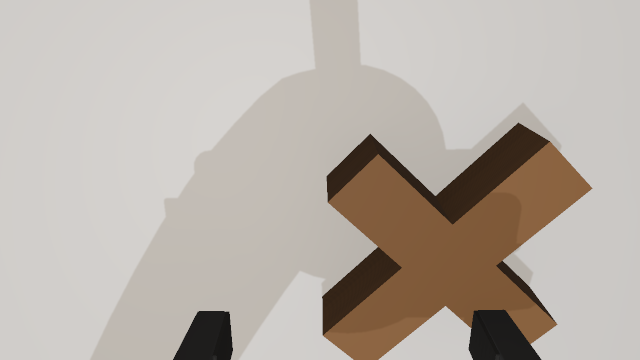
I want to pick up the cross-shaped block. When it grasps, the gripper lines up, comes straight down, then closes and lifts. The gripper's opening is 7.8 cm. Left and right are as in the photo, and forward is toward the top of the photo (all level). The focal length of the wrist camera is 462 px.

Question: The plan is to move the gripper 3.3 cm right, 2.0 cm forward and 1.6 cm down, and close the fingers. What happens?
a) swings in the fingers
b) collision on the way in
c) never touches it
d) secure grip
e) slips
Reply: d

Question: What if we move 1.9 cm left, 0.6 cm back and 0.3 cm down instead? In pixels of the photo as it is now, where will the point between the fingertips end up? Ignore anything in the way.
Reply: (293, 339)

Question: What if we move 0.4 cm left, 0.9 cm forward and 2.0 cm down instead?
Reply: (337, 272)

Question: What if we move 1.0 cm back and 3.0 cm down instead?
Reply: (345, 299)
